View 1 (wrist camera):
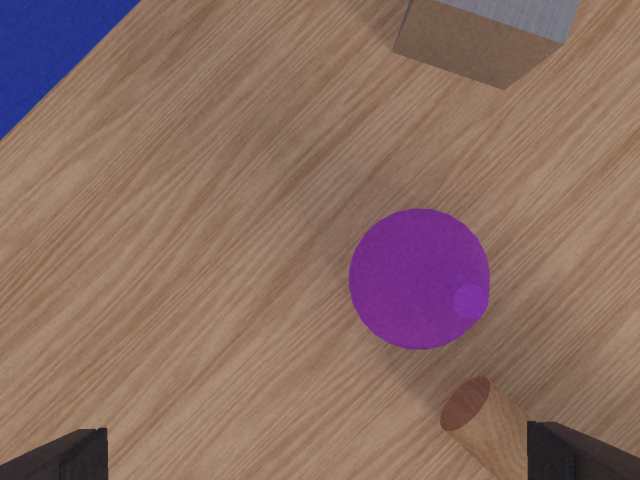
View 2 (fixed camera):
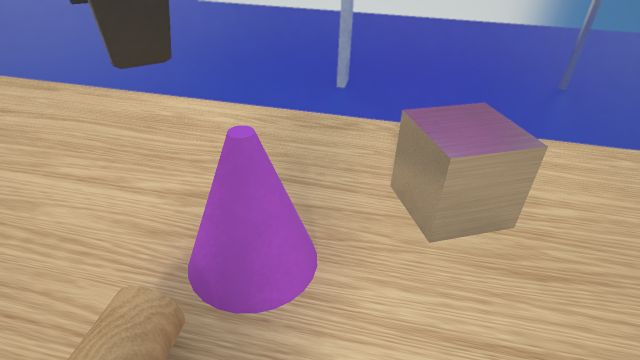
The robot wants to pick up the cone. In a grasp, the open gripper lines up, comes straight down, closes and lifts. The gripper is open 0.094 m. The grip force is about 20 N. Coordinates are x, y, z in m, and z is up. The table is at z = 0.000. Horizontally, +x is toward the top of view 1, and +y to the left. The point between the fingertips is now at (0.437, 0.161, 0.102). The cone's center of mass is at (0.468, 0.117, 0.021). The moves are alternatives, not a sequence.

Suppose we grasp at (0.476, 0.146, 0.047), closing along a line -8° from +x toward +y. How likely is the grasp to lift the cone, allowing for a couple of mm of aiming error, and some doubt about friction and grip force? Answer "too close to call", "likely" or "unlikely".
unlikely

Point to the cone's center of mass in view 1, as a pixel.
(430, 284)

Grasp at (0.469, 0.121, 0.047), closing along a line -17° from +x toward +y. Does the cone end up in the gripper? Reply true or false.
true

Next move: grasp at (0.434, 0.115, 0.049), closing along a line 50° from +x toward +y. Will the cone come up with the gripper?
No

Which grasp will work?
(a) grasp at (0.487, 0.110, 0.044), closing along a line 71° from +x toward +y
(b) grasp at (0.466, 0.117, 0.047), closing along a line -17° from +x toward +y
(b)
